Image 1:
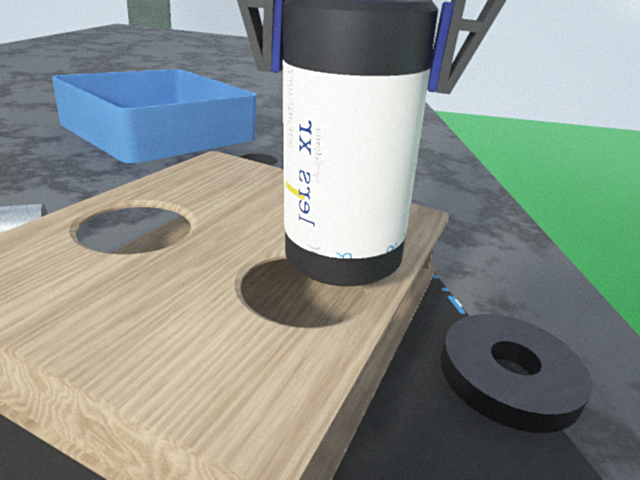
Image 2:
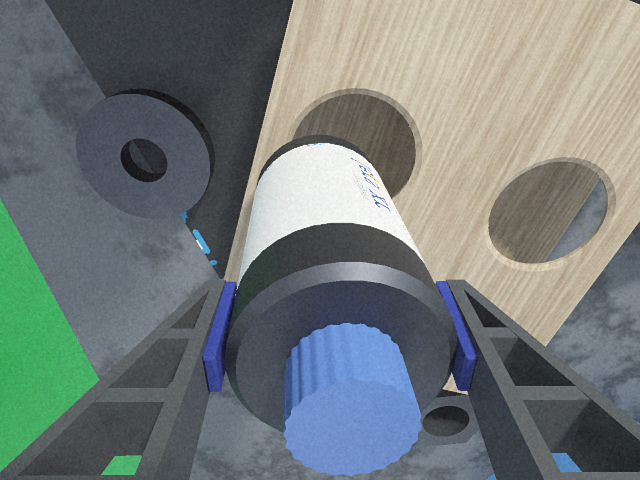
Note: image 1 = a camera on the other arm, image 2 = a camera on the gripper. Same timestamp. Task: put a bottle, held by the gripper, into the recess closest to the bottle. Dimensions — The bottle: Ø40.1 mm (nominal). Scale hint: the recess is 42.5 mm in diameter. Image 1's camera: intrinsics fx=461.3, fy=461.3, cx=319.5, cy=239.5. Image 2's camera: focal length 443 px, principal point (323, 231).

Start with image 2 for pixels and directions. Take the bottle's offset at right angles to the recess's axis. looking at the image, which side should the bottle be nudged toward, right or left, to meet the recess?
right
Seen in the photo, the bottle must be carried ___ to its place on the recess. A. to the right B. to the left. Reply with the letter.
A
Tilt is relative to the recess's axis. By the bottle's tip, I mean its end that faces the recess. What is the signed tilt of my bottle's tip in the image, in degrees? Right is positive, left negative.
-3.5°
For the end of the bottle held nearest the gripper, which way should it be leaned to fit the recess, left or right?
left
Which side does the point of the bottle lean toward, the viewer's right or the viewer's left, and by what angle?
The viewer's left, 3.5°
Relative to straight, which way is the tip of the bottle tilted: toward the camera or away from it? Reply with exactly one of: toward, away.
away
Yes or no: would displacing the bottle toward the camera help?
Yes
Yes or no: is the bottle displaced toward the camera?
No
